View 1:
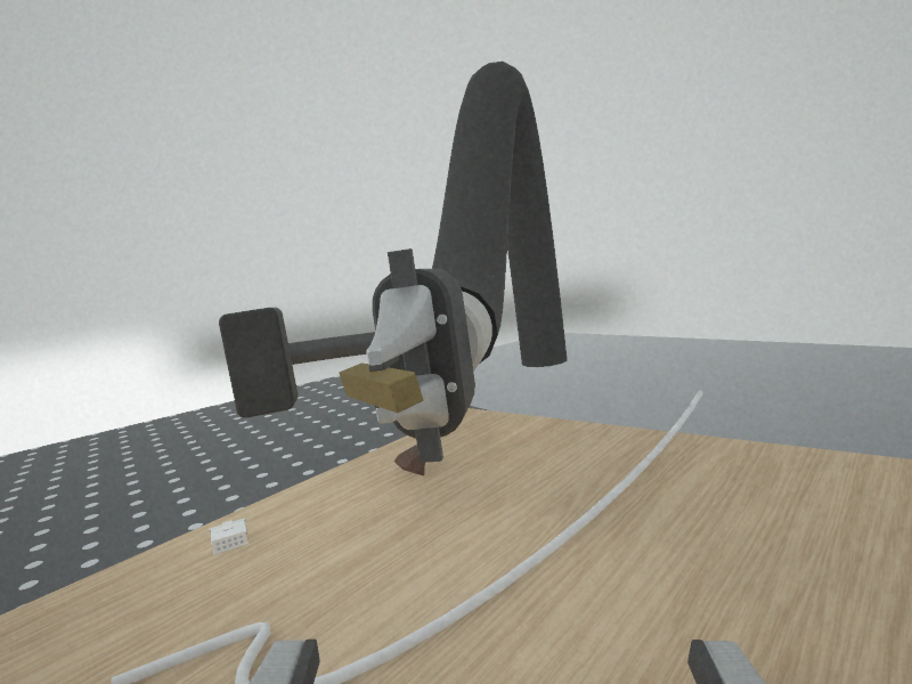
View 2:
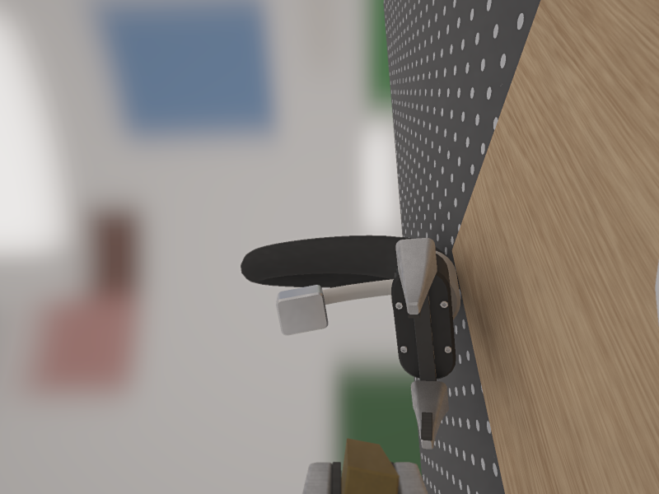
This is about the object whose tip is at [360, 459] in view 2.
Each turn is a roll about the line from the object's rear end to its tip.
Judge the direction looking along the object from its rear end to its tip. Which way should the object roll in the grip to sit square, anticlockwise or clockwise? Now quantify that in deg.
anticlockwise, 10 degrees

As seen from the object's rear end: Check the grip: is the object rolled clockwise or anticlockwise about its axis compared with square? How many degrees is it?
clockwise, 10 degrees
